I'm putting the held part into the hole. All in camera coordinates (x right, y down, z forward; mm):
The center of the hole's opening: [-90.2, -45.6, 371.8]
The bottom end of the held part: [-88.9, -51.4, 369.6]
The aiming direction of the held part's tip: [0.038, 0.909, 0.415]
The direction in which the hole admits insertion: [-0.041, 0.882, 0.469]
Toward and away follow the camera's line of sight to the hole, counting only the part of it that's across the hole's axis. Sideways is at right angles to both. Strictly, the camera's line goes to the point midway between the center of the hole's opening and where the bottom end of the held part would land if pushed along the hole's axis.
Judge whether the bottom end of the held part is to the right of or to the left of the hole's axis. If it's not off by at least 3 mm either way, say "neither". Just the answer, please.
neither

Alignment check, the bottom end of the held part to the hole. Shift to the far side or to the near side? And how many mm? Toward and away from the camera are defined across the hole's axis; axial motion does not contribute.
near side, 0.5 mm

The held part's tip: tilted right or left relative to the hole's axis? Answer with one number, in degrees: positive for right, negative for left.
4

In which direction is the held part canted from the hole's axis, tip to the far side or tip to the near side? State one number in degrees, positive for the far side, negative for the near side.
-4
